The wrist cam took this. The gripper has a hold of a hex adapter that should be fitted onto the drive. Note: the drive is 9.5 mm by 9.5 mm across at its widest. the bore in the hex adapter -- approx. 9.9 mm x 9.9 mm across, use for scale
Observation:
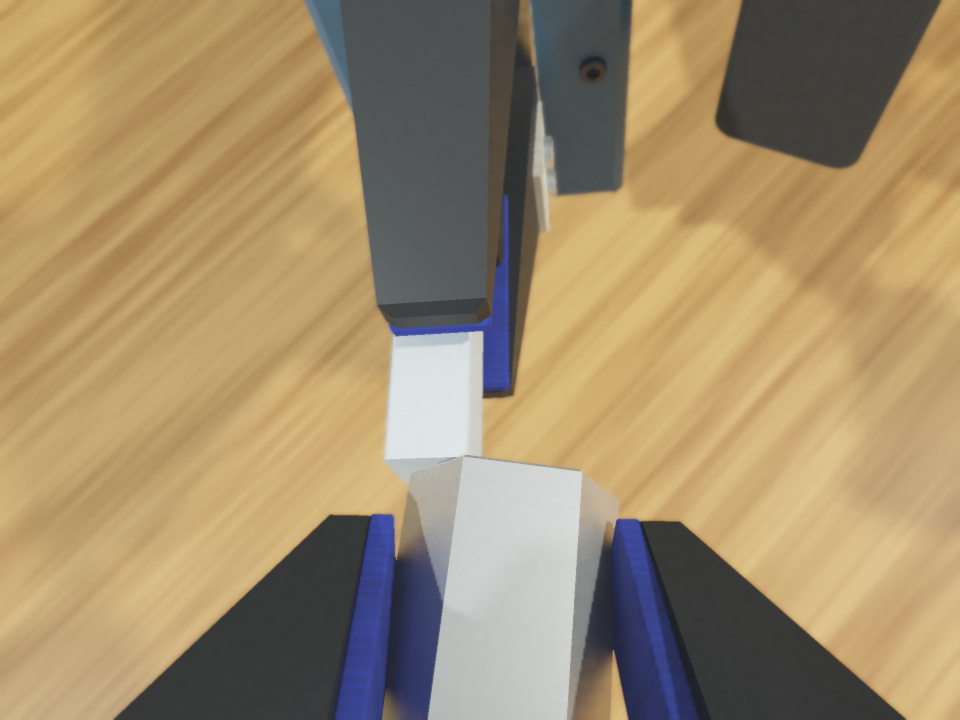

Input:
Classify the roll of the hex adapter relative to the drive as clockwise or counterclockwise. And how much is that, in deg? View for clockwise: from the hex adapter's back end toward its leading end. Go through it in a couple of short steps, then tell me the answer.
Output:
Across its leading end, its midline runs from (417, 472) to (612, 498)
Matched to the drive, that would run from (419, 477) to (614, 493)
So it's rolled about 11° clockwise
Answer: 11° clockwise

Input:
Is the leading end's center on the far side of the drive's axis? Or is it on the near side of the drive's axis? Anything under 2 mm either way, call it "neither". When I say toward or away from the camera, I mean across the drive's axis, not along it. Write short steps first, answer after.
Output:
Leading end at (514, 485), drive at (434, 470)
Gap along the axis ≈ 2.9 mm
Pushed straight on, it lands at (514, 458)
Its miss has a component of 12.7 px to the near side
Scale that way ≈ 2.59 px/mm
Offset = 12.7 / 2.59 = 4.9 mm
Answer: near side

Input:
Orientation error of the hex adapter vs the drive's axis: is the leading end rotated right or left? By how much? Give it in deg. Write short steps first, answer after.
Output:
Leading end at (514, 485)
20 mm back along its center line: (493, 693)
If it were straight, that would be at (516, 695)
The difference has a component of 23.2 px left
At about 10.66 px/mm, that's 23.2 / 10.66 = 2.2 mm
Its back end leans asin(2.2 / 20) = 6° that way, so its leading end points right
Answer: 6° right

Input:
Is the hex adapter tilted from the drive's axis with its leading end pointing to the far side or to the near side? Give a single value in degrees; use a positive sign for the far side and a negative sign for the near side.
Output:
-1

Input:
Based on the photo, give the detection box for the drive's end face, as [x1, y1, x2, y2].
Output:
[382, 456, 482, 482]

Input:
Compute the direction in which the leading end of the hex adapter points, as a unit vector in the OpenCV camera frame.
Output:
[0.12, -0.91, 0.40]
